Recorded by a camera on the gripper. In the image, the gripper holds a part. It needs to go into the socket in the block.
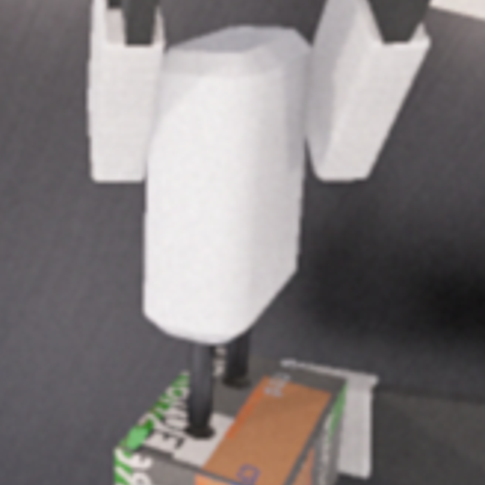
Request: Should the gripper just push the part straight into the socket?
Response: Yes. It's lined up and straight, so guide it straight in.
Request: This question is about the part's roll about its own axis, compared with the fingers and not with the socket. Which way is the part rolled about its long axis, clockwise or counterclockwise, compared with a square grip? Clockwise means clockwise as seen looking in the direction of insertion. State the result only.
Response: clockwise
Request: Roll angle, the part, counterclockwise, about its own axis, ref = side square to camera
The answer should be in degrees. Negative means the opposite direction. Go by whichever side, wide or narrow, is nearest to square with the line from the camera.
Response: -19
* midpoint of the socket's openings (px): (219, 405)
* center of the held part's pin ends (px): (218, 397)
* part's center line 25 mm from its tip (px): (225, 269)
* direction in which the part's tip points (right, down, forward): [0.01, 0.95, 0.31]
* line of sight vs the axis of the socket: 59 degrees
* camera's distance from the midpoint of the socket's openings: 16.2 cm
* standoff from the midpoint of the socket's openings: 0.0015 m
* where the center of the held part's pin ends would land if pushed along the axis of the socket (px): (217, 404)
